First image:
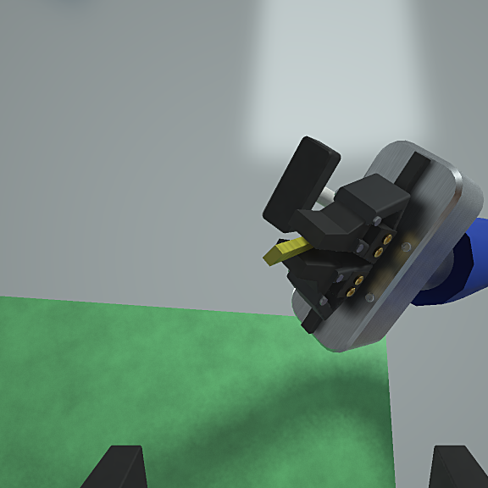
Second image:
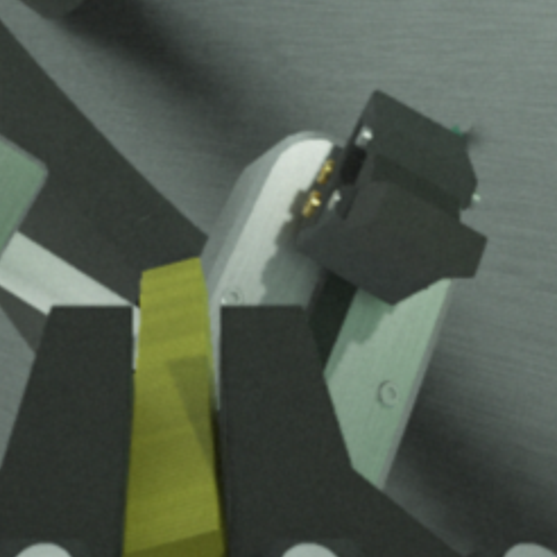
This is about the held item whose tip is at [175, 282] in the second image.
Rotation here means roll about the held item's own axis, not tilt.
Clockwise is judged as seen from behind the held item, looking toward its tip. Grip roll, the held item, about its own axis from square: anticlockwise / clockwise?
anticlockwise
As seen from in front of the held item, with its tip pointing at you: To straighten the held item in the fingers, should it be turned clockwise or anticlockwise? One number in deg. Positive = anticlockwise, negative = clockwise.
14
